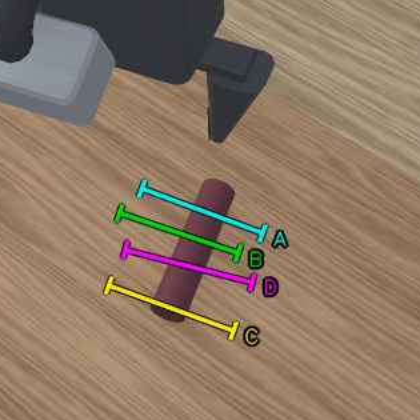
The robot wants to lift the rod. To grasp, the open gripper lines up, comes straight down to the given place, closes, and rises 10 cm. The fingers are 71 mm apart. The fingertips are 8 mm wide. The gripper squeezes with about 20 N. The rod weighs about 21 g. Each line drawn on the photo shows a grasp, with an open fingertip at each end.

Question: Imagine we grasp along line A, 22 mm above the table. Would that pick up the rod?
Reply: No.
